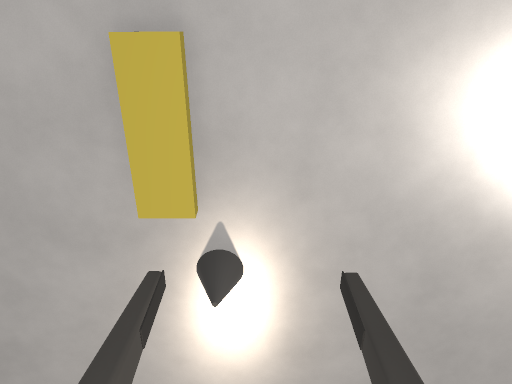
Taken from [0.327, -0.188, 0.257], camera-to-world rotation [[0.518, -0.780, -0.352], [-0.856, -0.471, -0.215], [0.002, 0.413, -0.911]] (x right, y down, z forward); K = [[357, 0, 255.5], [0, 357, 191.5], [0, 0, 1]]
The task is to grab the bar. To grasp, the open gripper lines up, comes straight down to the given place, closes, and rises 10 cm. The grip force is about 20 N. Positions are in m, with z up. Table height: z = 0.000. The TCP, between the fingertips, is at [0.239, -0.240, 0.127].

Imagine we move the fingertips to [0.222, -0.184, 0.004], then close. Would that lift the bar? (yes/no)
yes

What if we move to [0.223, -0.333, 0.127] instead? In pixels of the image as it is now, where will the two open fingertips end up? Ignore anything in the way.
[314, 374] and [465, 375]

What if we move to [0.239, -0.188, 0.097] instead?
[83, 195] and [243, 196]
